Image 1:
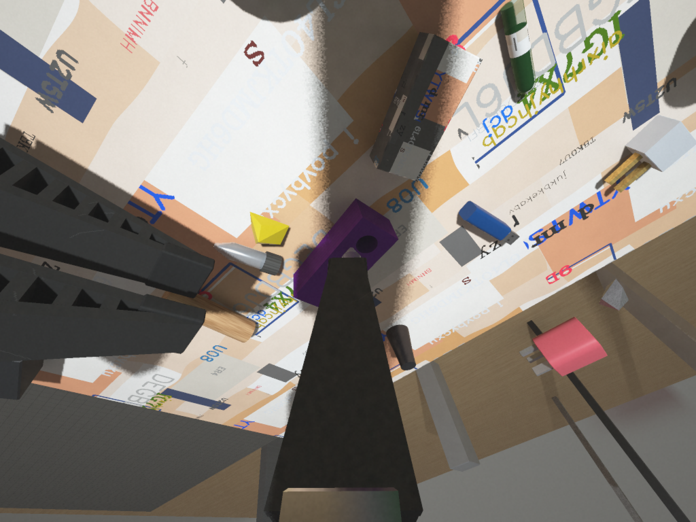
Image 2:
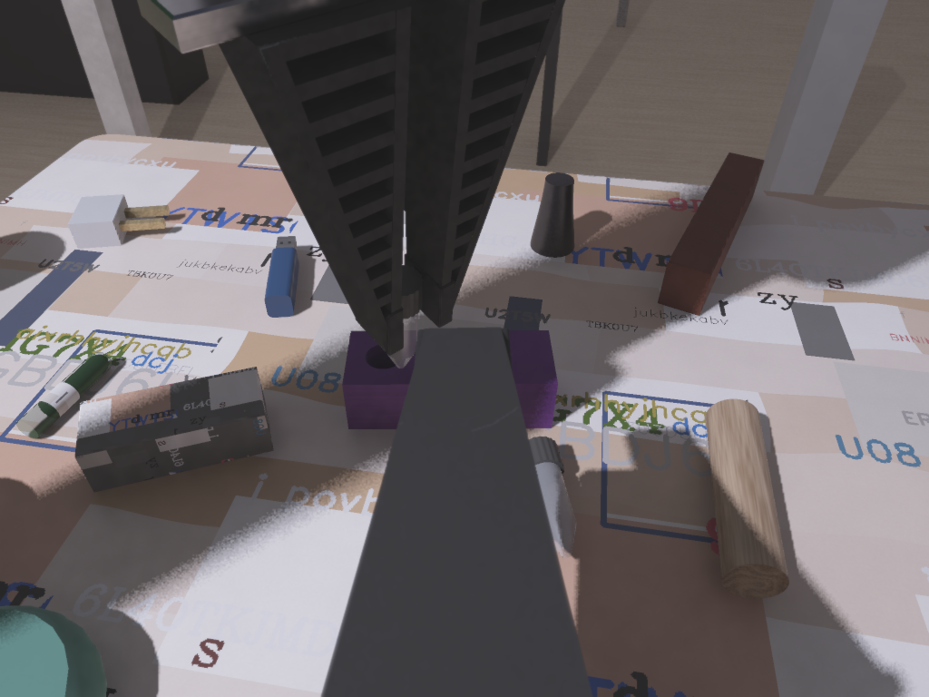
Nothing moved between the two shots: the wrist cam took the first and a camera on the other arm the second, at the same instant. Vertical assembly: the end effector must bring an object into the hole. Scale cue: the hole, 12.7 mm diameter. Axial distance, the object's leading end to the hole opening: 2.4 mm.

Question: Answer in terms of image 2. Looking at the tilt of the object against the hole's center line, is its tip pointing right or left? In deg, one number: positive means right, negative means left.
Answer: -2
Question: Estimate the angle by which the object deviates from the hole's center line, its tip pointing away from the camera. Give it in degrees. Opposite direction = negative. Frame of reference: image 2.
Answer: 9
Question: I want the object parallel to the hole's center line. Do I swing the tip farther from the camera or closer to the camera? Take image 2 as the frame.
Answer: Closer
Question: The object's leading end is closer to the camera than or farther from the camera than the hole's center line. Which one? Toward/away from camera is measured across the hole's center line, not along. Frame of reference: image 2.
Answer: Closer
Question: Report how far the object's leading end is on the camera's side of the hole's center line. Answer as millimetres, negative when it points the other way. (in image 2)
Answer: 7.8
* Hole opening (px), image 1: (366, 244)
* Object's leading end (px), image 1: (351, 249)
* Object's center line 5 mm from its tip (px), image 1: (351, 254)
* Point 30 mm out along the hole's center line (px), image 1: (378, 280)
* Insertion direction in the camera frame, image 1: [-0.15, -0.64, 0.75]
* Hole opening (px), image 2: (384, 356)
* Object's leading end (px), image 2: (400, 365)
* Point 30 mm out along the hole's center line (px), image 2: (378, 284)
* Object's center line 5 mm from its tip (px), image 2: (400, 355)
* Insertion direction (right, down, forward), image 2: [-0.01, 0.75, 0.66]
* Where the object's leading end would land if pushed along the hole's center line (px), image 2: (401, 370)
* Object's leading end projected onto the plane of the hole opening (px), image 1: (350, 246)
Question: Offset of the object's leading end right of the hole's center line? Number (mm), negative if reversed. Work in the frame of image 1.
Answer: -9.3
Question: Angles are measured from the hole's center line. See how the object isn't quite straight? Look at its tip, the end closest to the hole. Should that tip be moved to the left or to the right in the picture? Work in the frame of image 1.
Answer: Left
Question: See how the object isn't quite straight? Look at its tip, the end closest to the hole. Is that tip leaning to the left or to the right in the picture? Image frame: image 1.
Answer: Right
